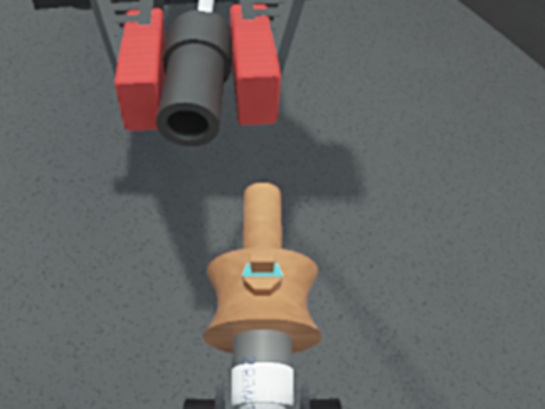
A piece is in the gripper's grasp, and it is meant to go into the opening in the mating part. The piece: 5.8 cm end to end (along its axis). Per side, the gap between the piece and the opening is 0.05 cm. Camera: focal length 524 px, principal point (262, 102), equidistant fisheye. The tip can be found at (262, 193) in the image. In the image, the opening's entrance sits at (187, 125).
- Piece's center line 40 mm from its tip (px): (262, 390)
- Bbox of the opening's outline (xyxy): [168, 111, 207, 138]
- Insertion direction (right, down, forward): [0.01, -0.69, 0.72]
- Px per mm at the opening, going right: 4.7
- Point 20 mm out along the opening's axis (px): (176, 203)
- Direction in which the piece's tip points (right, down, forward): [0.00, -0.71, 0.70]
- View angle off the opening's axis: 47°
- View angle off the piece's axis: 55°
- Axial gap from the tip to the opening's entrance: 12.4 mm
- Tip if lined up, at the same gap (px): (180, 172)
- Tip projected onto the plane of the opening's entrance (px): (262, 146)
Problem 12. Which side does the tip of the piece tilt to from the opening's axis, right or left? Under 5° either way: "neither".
neither
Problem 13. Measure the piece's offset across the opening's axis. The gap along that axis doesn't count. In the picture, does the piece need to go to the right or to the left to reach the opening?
It needs to go to the left.
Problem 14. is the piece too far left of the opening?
no
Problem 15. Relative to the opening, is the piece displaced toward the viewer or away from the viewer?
Away from the viewer
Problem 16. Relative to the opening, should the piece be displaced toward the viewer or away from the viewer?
Toward the viewer
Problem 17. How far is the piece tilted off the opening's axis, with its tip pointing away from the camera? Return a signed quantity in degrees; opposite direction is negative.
-1
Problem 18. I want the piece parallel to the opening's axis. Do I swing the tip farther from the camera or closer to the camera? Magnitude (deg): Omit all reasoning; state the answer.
Farther, 1°
